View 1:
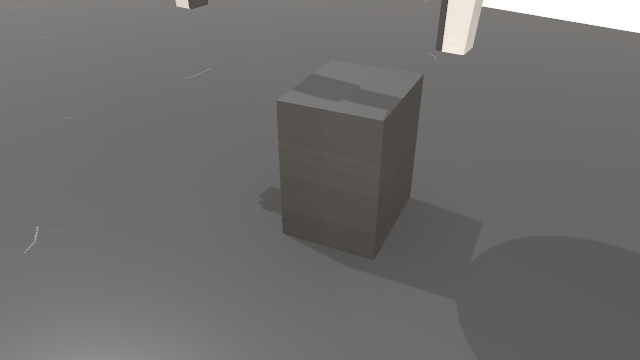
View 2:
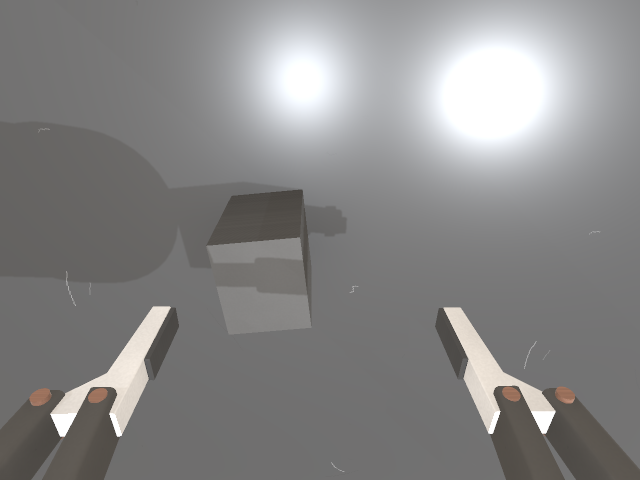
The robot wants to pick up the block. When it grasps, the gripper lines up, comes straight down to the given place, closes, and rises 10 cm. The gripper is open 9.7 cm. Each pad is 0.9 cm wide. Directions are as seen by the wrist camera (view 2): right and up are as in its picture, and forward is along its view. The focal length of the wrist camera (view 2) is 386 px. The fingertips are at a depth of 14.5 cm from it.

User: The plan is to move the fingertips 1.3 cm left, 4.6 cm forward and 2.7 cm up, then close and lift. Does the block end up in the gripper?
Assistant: Yes

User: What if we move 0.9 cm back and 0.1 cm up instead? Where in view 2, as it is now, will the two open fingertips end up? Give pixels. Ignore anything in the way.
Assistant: (168, 319) and (443, 319)

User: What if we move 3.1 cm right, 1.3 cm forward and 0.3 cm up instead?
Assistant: (265, 303) and (502, 303)

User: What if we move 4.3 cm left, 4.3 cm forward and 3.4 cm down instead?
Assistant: (122, 369) and (322, 368)

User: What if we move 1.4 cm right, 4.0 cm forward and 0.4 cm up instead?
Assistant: (237, 291) and (440, 292)

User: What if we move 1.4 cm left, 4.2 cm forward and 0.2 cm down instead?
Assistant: (180, 303) and (381, 304)

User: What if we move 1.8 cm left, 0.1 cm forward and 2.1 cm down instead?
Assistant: (130, 373) and (387, 372)

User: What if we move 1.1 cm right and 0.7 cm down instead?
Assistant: (206, 334) and (464, 334)
